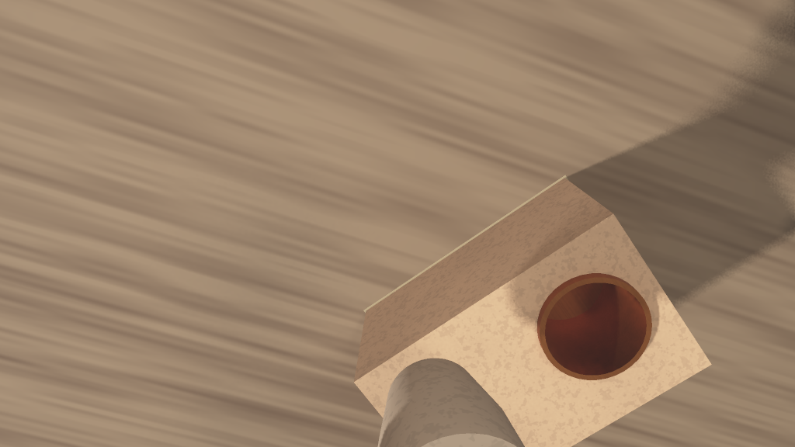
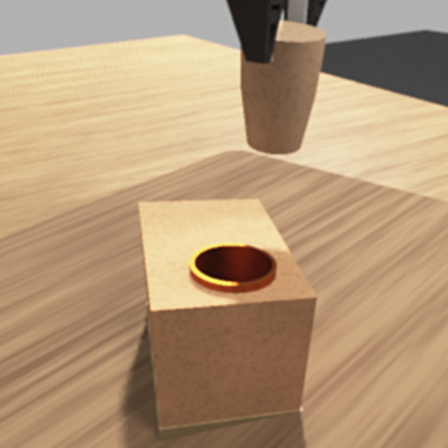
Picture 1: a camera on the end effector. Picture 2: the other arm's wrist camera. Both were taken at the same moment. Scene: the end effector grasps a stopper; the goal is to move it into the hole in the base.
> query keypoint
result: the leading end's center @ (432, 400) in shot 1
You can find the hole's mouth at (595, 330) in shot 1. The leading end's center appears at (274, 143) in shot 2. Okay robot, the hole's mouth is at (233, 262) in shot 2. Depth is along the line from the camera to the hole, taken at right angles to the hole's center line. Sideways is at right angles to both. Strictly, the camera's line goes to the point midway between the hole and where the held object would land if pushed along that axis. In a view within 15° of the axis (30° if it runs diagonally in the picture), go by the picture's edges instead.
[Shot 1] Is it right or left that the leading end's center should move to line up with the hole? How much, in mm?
43 mm right
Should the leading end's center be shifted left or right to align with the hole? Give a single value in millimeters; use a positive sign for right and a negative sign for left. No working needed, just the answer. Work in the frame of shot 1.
+43
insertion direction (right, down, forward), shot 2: [-0.07, 0.80, 0.60]
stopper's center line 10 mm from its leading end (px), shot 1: (439, 424)
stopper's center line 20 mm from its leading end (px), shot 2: (278, 86)
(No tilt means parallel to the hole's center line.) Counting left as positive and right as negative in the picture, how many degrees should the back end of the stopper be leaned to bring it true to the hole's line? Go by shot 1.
6°
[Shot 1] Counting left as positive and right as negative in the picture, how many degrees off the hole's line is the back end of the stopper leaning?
-6°
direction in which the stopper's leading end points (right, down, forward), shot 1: [-0.08, -0.21, 0.97]
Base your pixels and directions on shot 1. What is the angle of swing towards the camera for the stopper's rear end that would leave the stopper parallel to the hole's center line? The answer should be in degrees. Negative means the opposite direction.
-1
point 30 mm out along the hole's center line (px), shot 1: (636, 387)
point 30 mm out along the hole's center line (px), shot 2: (236, 175)
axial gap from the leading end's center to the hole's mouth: 28 mm
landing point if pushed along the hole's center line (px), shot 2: (268, 214)
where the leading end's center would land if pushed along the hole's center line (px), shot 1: (428, 344)
